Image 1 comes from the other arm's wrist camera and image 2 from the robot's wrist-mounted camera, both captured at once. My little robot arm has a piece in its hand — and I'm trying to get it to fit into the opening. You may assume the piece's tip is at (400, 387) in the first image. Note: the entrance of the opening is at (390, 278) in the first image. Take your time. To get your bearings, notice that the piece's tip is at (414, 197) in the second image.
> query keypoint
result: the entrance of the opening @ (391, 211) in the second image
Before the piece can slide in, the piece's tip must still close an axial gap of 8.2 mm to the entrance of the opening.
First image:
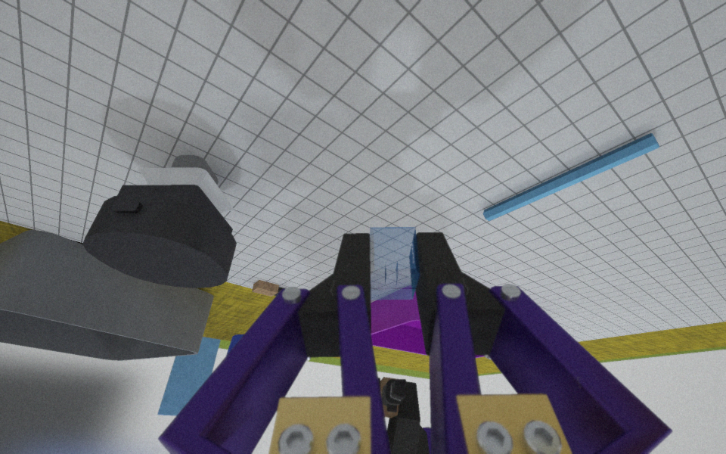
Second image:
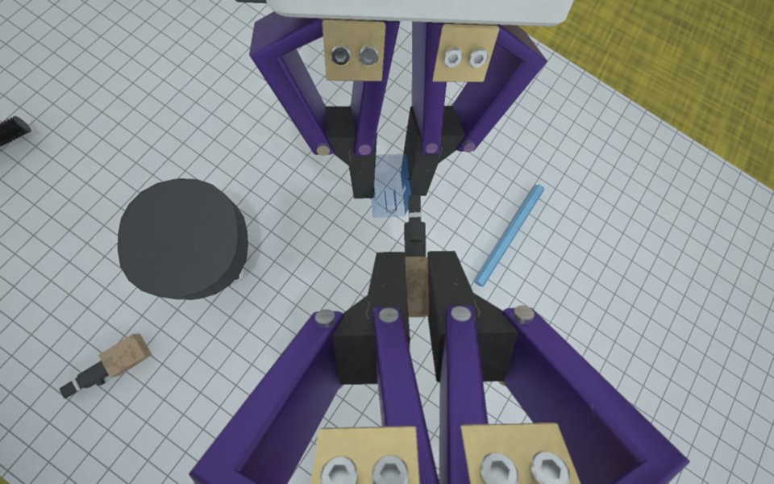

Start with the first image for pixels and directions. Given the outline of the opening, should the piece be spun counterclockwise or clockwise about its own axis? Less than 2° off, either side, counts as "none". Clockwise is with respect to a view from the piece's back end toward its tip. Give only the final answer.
Clockwise

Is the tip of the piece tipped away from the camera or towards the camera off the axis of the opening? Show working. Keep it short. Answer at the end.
Tip at (400, 387)
30 mm back along its center line: (387, 397)
If it were straight, that would be at (394, 396)
The difference has a component of 3.2 px towards the camera
At about 2.63 px/mm, that's 3.2 / 2.63 = 1.2 mm
Its back end leans asin(1.2 / 30) = 2° that way, so its tip points away from the camera
Final answer: Away

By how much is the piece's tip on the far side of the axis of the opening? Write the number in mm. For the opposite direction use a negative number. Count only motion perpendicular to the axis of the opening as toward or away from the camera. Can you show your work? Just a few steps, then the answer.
The first image: tip at (400, 387), opening at (390, 278)
The second image: tip at (414, 197), opening at (391, 211)
Let g be the gap along the axis, d the offset away from the first image's camera, and s the offset to the right in the first image
s ≈ 11.8 mm
In the first image it looks 36.5 mm out along the axis: 0.4 g - 0.91 d + 0.1 s = 36.5
In the second image it looks -3.8 mm out along the axis: 0.95 g + 0.32 d - 0.03 s = -3.8
Solving: g = 8.2 mm, d = -35.2 mm
Final answer: -35.2

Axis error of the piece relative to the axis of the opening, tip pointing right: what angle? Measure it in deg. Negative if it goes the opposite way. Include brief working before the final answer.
Tip at (400, 387)
30 mm back along its center line: (387, 397)
If it were straight, that would be at (394, 396)
The difference has a component of 6.8 px left
At about 2.43 px/mm, that's 6.8 / 2.43 = 2.8 mm
Its back end leans asin(2.8 / 30) = 5° that way, so its tip points right
Final answer: +5
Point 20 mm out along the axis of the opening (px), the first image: (388, 296)
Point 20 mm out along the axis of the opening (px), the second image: (396, 255)
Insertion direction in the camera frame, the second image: [-0.10, -0.97, 0.23]
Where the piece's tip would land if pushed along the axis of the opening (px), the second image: (411, 175)
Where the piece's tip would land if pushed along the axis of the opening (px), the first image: (401, 384)

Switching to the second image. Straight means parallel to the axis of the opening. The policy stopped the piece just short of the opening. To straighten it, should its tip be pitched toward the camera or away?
Its tip should be pitched toward the camera.

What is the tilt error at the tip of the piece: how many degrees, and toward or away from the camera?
2° away from the camera
